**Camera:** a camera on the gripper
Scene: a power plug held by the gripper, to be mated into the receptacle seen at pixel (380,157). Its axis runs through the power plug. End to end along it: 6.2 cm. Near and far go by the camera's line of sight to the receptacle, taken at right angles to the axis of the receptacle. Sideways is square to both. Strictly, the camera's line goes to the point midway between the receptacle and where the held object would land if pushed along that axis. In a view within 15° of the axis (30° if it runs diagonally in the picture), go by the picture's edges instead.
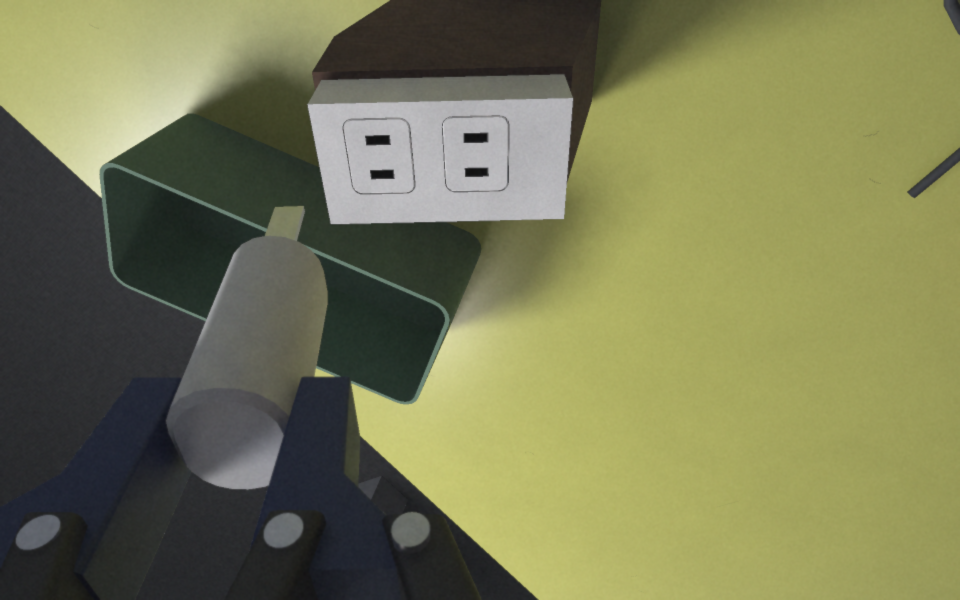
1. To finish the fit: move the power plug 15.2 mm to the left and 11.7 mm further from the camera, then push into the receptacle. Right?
No. That move goes the wrong way. Tilt the power plug's tail end 4° to the left, pivoting on its tip. Move the power plug 15.2 mm to the right and 11.7 mm further from the camera. Then push it straight in.
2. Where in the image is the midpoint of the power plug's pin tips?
(295, 232)
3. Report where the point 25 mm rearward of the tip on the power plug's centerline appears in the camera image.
(276, 298)
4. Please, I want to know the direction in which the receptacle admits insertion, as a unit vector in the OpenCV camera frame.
[-0.01, -0.62, 0.79]
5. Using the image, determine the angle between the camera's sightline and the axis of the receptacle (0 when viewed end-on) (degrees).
26
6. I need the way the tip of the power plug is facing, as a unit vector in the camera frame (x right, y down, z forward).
[-0.08, -0.61, 0.79]
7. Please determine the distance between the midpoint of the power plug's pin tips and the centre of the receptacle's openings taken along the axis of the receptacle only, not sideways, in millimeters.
75.8
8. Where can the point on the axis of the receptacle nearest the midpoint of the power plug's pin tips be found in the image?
(345, 290)
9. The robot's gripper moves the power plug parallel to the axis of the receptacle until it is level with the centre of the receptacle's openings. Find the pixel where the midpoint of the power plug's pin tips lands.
(346, 110)
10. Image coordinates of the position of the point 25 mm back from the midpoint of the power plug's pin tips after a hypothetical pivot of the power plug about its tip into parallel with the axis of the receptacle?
(267, 299)
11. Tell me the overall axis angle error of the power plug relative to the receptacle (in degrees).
4
